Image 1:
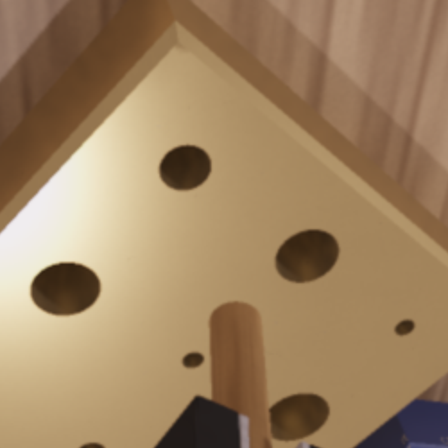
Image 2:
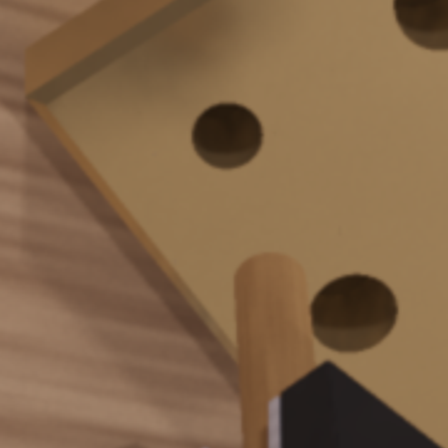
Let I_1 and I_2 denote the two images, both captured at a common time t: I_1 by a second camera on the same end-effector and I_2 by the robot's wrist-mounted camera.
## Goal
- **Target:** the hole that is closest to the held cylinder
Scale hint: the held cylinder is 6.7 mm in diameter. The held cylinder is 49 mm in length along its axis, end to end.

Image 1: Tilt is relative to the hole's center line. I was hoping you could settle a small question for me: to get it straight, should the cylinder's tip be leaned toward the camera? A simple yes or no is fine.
Yes

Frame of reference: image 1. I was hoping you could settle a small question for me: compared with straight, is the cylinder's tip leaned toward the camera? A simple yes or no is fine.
No

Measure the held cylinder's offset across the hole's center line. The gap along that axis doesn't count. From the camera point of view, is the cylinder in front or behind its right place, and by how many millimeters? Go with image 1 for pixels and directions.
Behind, 1 mm

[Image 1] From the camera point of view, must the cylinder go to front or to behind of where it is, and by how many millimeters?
To front, 1 mm

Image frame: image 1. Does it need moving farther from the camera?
No.

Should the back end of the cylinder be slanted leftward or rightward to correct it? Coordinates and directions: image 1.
It should be slanted rightward.

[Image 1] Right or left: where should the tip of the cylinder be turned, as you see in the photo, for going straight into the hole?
left
